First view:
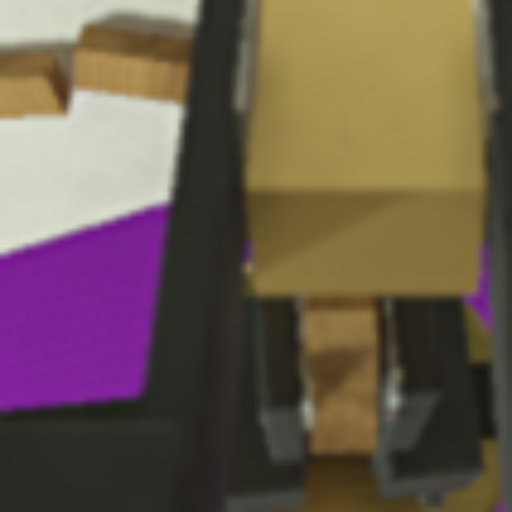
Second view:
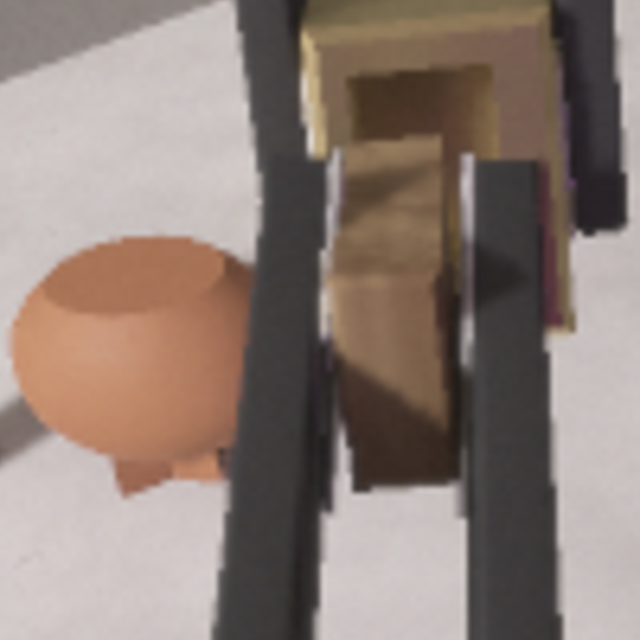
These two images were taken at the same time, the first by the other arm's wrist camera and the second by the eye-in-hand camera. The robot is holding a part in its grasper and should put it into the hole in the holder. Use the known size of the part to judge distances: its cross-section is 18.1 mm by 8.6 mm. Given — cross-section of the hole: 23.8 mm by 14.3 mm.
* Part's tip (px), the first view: (341, 247)
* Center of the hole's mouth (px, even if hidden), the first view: (359, 186)
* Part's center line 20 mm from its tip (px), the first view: (344, 341)
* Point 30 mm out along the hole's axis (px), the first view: (362, 334)
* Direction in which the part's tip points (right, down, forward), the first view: [0.00, -0.77, -0.64]
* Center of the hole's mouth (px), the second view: (430, 183)
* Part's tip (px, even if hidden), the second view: (403, 228)
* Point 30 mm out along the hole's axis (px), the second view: (428, 303)
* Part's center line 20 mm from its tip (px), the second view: (399, 315)
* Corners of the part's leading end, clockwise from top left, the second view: (355, 148), (433, 141), (450, 307), (374, 313)
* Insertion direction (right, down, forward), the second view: [0.03, -0.28, 0.96]
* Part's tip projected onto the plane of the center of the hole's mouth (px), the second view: (405, 186)
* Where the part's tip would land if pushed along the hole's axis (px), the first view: (339, 186)
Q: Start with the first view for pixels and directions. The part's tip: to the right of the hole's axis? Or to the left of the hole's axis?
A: Left
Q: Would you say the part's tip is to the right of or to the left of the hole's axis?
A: Left
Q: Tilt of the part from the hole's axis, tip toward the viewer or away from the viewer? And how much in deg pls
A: 0°
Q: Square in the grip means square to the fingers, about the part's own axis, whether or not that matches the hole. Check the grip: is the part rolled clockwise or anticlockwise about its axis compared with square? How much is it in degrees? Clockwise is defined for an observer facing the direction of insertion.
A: Anticlockwise, 7°
